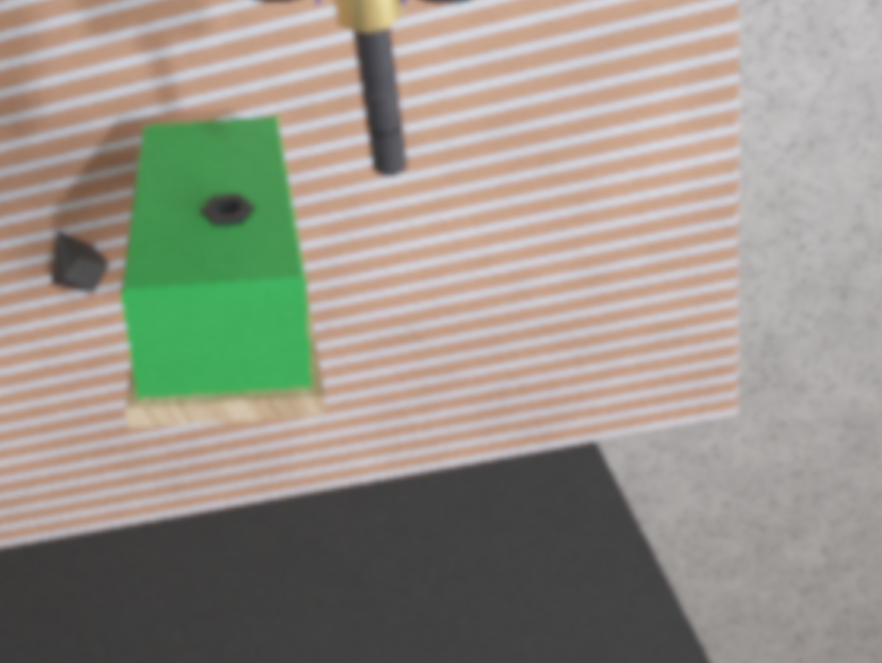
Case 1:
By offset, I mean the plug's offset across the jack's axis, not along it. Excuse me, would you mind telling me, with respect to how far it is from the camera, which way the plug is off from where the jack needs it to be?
Too near the camera
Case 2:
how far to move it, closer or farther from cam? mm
farther, 50 mm
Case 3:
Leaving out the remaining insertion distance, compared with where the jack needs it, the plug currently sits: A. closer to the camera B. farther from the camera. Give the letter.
A
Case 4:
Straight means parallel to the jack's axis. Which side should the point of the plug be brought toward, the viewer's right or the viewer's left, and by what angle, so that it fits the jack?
The viewer's left, 7°
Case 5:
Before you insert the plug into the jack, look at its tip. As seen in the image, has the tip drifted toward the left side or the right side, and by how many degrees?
The right side, 7 degrees
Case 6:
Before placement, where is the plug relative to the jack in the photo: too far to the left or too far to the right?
It's too far to the right.
